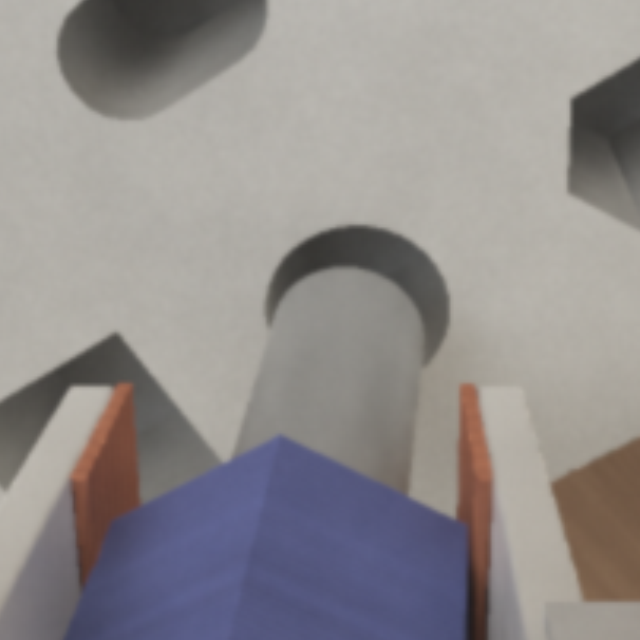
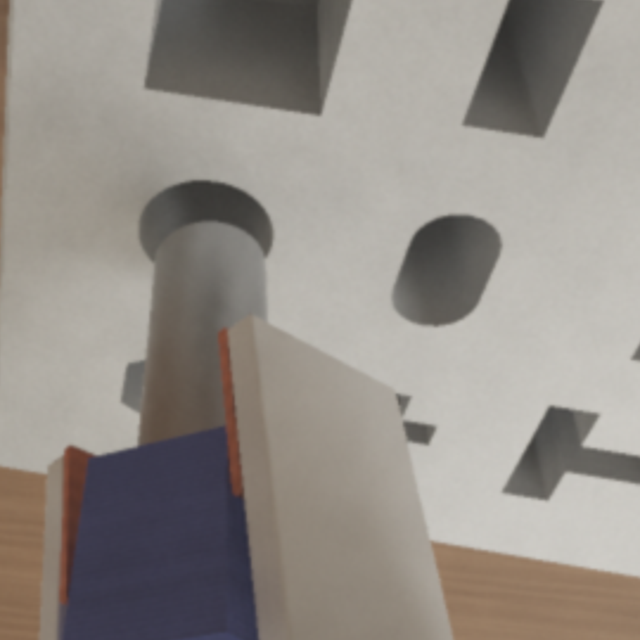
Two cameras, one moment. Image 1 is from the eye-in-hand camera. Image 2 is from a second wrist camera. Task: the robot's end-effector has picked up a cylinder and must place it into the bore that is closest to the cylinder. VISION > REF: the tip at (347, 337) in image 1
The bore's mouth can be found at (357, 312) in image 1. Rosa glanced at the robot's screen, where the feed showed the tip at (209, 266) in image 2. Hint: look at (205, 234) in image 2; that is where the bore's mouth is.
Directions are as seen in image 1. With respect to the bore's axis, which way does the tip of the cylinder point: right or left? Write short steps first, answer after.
Tip at (347, 337)
30 mm back along its center line: (311, 521)
If it were straight, that would be at (341, 519)
The difference has a component of 29.7 px left
At about 13.37 px/mm, that's 29.7 / 13.37 = 2.2 mm
Its back end leans asin(2.2 / 30) = 4° that way, so its tip points right
Answer: Right
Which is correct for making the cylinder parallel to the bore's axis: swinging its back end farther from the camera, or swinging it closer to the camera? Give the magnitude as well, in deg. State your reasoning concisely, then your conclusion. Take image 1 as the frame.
Tip at (347, 337)
30 mm back along its center line: (311, 521)
If it were straight, that would be at (341, 519)
The difference has a component of 2.6 px farther from the camera
At about 11.04 px/mm, that's 2.6 / 11.04 = 0.2 mm
Its back end leans asin(0.2 / 30) = 0° that way
Answer: 0°
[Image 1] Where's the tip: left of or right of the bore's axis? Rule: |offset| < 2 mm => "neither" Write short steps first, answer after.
Tip at (347, 337), bore at (357, 312)
Gap along the axis ≈ 6.7 mm
Pushed straight in, it lands at (349, 306)
Its miss has a component of 8.8 px left
Scale that way ≈ 10.32 px/mm
Offset = 8.8 / 10.32 = 0.9 mm
Answer: neither
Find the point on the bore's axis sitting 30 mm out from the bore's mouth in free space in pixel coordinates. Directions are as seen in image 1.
(353, 478)
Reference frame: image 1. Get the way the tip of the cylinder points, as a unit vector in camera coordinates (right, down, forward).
[0.07, -0.53, 0.84]
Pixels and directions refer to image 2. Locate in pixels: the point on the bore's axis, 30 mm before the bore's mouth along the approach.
(187, 406)
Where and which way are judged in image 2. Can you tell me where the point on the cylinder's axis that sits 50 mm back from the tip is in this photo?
(201, 611)
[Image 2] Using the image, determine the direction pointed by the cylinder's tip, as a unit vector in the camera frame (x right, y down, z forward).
[0.10, -0.58, 0.81]
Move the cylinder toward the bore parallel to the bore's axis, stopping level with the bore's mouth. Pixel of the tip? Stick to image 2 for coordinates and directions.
(212, 233)
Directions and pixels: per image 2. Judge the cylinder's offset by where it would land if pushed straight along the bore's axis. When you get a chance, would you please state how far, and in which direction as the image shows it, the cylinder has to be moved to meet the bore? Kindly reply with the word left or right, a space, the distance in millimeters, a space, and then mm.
left 1.0 mm
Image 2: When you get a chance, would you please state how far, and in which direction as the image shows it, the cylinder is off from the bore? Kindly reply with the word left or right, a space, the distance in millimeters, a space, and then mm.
right 1.0 mm
